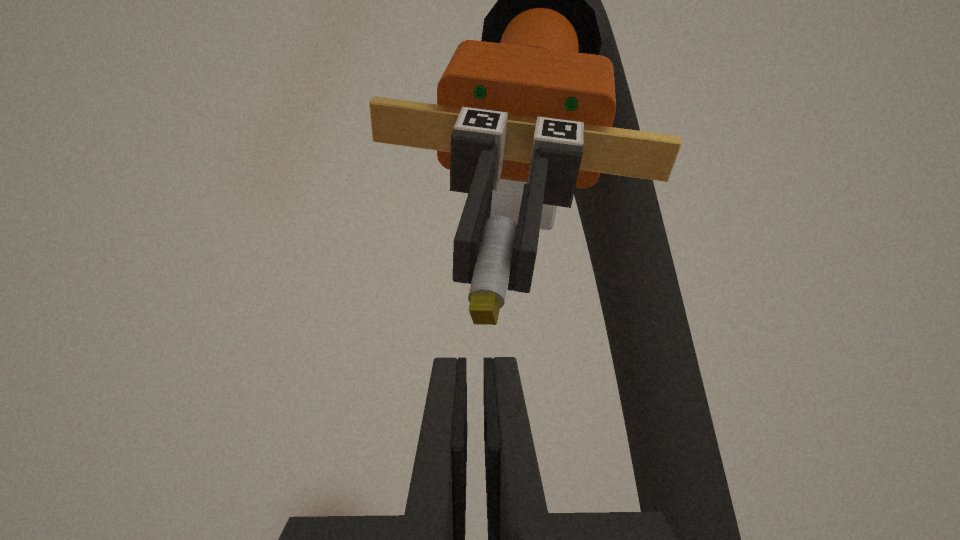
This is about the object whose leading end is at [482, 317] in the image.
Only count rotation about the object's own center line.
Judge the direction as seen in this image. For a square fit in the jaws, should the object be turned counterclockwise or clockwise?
Clockwise
